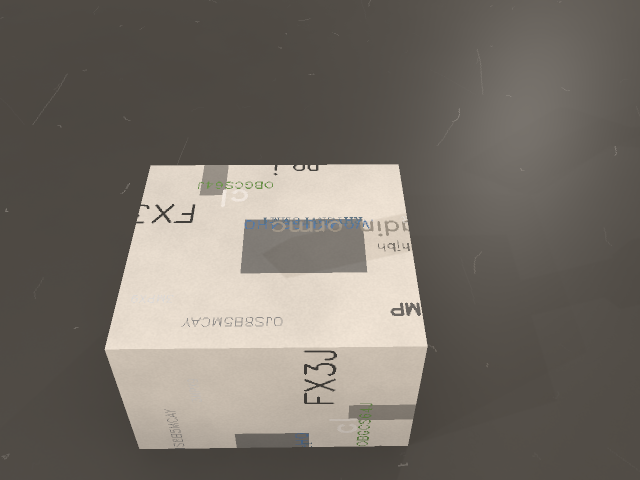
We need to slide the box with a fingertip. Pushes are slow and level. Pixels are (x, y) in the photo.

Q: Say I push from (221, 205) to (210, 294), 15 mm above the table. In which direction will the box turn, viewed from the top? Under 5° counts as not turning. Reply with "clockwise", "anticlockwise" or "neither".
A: anticlockwise
